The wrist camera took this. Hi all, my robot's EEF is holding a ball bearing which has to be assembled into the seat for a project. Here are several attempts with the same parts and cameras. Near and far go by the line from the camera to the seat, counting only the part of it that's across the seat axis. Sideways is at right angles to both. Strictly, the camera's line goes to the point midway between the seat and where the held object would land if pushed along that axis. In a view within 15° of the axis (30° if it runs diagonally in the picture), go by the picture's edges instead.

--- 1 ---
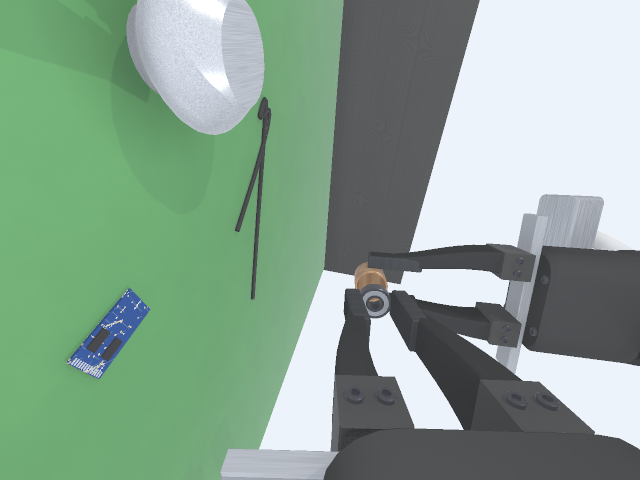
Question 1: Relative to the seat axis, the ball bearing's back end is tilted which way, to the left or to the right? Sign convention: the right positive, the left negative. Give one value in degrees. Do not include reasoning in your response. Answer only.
0

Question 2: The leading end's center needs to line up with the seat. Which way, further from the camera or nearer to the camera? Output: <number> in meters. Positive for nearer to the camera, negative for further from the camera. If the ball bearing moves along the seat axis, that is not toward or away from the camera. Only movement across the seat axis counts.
0.000
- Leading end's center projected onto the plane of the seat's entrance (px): [371, 286]
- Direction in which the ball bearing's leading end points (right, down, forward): [0.11, -0.20, 0.97]

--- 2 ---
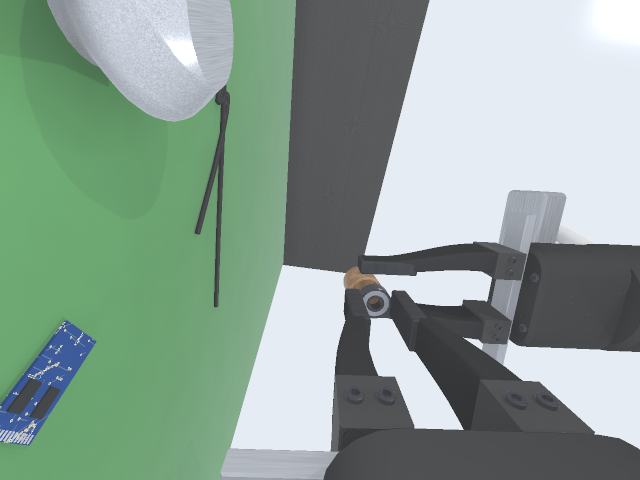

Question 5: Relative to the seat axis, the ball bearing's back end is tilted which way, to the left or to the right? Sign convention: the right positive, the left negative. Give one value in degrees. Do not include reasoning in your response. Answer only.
-2

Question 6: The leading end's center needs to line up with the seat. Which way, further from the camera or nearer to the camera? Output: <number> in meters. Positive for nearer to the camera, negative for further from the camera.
0.002
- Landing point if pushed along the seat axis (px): [370, 294]
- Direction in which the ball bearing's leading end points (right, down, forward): [-0.01, -0.21, 0.98]

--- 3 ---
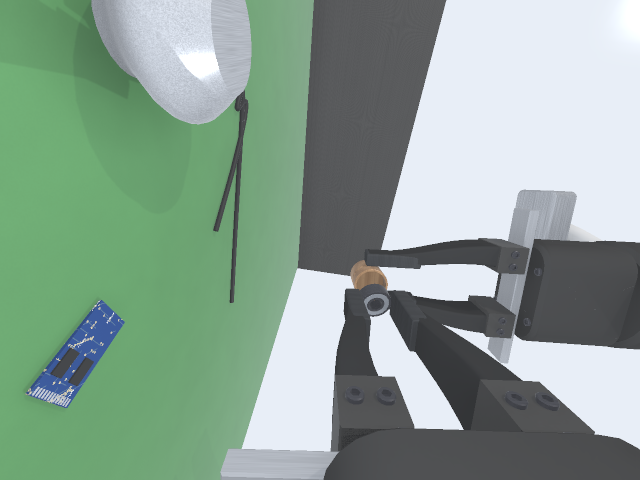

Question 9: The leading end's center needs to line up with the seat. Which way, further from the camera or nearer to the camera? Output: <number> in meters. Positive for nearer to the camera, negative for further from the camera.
0.000
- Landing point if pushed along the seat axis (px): [367, 287]
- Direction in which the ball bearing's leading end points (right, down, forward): [-0.08, -0.46, 0.89]

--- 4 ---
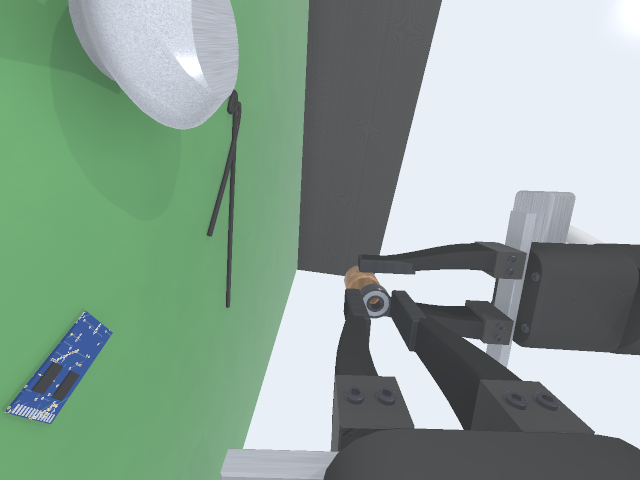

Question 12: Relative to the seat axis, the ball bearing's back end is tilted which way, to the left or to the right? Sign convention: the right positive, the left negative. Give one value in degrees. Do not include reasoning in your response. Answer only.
0
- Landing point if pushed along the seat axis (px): [369, 292]
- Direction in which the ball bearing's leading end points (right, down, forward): [-0.01, -0.21, 0.98]

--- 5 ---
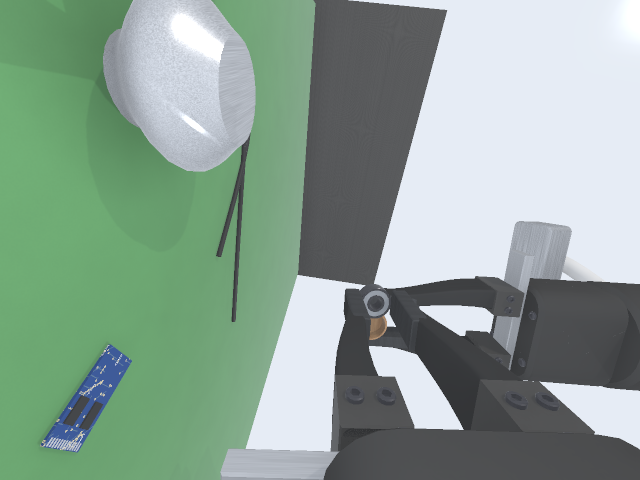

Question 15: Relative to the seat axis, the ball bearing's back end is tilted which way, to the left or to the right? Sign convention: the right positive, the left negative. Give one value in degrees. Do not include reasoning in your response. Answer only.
7

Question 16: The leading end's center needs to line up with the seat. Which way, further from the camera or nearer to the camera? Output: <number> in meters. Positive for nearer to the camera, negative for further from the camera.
-0.026
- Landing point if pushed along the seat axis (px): [367, 289]
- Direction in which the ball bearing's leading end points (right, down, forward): [-0.11, -0.17, 0.98]

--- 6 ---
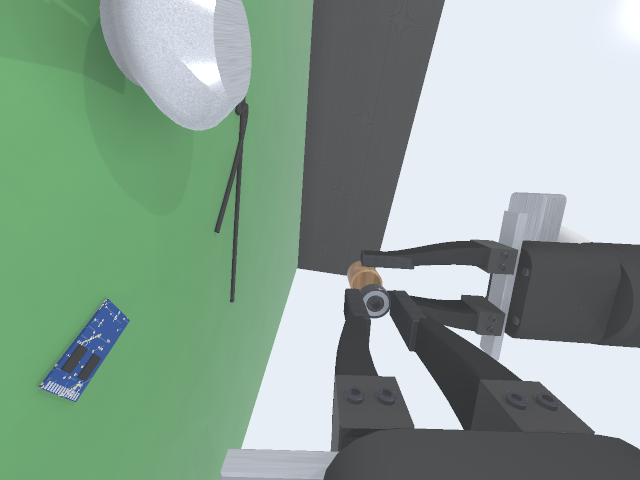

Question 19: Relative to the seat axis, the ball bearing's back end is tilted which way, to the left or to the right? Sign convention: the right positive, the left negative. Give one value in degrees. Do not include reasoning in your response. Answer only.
0

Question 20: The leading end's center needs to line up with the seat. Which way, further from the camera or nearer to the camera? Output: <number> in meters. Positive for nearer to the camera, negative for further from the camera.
0.000
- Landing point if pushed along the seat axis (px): [366, 285]
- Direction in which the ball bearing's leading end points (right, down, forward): [-0.01, -0.21, 0.98]

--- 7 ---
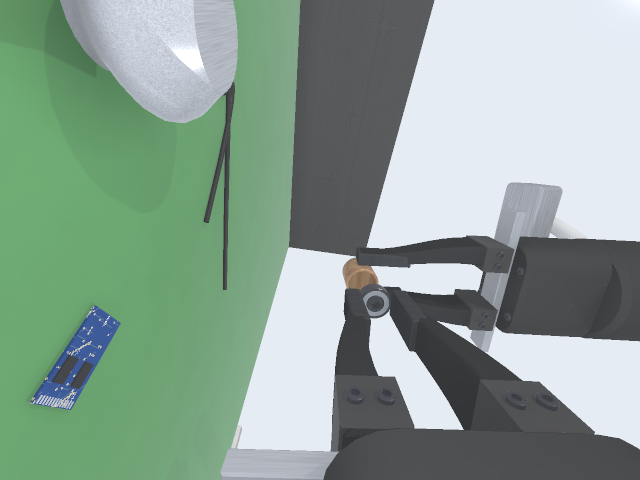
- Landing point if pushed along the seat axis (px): [366, 283]
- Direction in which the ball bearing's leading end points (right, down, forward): [-0.01, -0.21, 0.98]

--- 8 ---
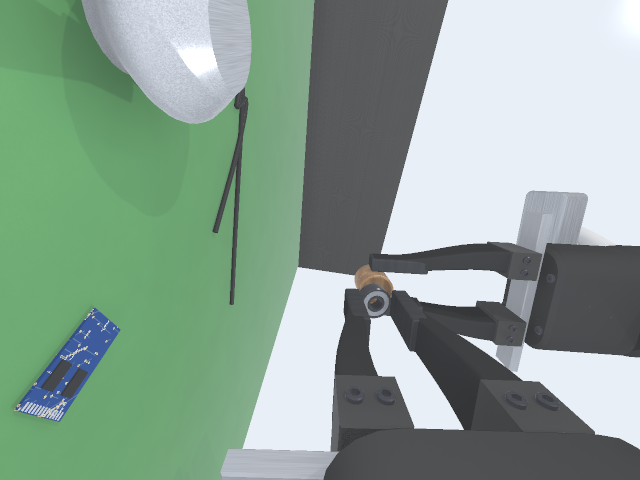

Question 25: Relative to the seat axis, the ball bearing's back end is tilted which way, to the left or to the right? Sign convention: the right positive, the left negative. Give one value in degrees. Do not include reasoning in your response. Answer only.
7
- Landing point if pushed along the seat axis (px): [369, 293]
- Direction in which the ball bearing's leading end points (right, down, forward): [-0.15, -0.24, 0.96]
